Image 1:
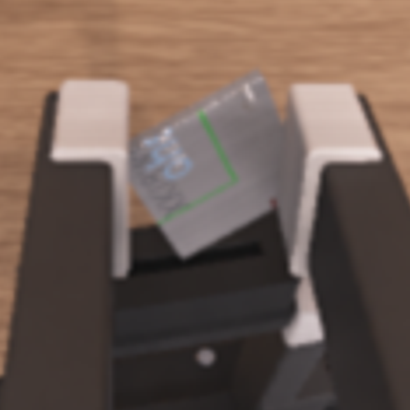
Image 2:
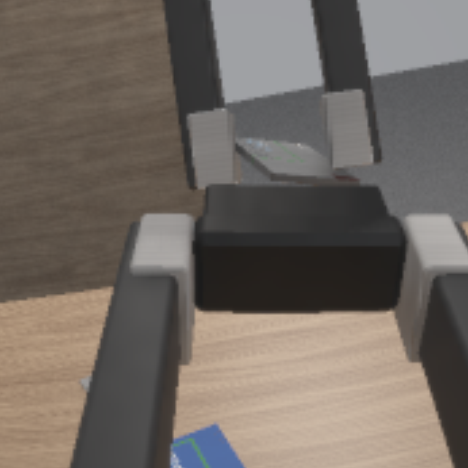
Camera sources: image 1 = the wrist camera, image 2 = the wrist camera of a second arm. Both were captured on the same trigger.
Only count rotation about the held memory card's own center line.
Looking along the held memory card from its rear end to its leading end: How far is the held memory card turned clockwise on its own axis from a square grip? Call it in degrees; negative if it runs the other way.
-22
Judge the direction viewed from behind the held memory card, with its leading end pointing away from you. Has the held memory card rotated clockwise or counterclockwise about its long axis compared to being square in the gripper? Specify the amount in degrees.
Counterclockwise, 22°
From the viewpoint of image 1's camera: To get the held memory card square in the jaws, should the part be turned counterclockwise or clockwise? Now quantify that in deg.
Clockwise, 22°
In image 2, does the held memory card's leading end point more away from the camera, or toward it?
Toward
